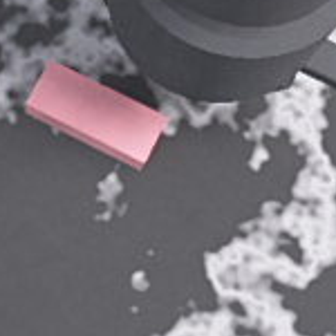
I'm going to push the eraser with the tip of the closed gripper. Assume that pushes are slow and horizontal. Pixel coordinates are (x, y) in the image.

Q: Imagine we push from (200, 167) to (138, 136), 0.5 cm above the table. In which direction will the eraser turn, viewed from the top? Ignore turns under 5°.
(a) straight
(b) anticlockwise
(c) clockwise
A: a
